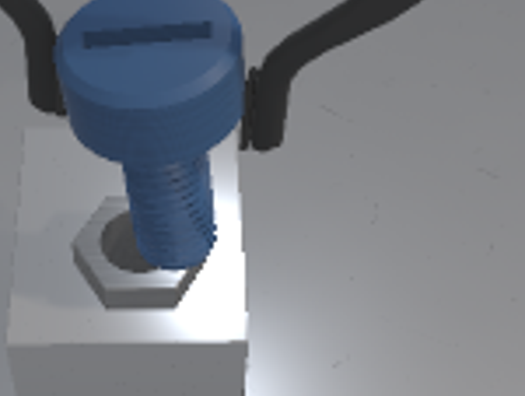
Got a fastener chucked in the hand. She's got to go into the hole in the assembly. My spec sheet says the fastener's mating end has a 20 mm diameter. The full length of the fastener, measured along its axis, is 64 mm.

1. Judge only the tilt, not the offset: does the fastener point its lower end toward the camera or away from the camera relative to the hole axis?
toward
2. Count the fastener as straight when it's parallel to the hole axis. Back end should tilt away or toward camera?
toward
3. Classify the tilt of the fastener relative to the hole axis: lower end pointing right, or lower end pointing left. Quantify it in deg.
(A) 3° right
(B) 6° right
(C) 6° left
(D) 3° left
B
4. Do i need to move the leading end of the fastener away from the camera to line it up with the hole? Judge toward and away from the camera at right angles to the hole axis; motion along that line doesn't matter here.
yes
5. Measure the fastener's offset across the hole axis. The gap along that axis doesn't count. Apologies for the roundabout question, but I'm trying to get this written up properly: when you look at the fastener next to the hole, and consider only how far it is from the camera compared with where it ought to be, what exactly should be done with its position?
Move it farther from the camera
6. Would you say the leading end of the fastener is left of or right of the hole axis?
right
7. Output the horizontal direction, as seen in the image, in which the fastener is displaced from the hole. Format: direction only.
right
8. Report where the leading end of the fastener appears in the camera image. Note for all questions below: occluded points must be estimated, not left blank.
(177, 241)
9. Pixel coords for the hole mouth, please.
(140, 240)
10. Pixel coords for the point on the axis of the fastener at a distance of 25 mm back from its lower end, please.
(166, 170)
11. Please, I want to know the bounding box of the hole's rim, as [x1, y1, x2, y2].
[100, 209, 180, 272]
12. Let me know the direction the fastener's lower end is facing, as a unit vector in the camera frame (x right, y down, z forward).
[0.11, 0.60, 0.79]
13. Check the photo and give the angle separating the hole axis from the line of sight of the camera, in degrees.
38
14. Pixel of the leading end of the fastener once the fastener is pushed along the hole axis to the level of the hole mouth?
(177, 256)
